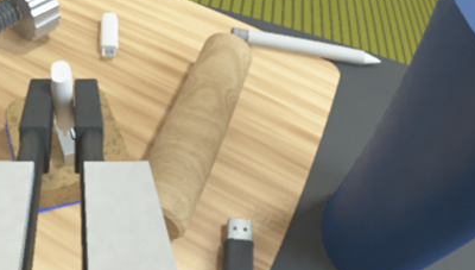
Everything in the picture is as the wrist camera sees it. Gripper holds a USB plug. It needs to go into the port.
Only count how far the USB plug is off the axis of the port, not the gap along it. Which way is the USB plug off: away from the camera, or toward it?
toward
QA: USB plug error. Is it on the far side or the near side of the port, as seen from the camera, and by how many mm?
Near side, 6.9 mm
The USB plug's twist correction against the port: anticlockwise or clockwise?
The twist correction is anticlockwise.
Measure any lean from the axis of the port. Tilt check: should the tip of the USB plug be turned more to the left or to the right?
left
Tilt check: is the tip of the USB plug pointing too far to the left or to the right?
right
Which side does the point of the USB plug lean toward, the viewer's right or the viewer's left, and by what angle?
The viewer's right, 3°
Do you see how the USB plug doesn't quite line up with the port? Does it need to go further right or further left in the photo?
It needs to go further right.
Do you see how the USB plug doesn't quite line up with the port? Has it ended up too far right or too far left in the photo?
It's ended up too far left.
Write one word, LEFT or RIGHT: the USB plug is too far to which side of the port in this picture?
LEFT
